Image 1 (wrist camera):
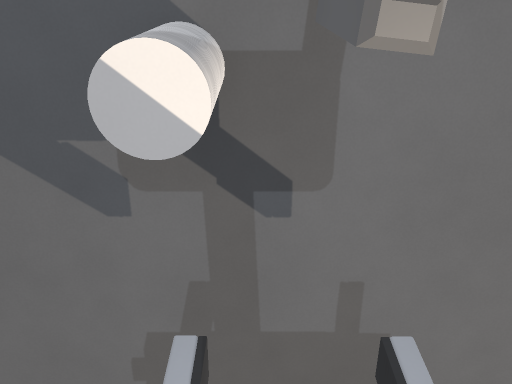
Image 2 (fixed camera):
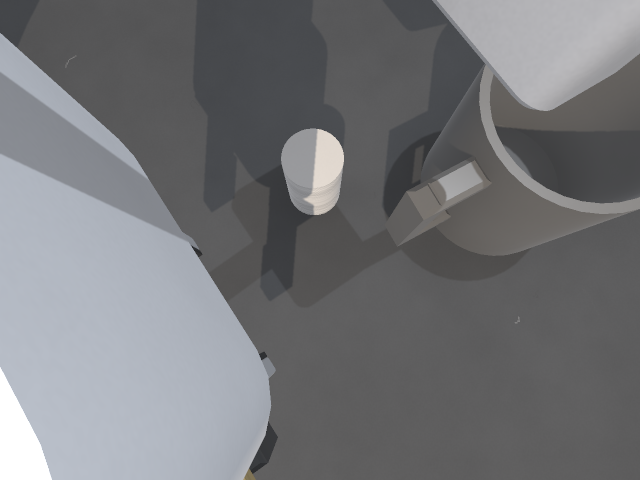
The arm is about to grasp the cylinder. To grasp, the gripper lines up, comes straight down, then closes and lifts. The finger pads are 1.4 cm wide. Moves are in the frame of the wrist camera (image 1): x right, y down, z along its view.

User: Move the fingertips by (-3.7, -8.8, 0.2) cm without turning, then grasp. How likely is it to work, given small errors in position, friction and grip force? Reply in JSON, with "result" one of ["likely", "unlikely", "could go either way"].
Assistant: {"result": "could go either way"}
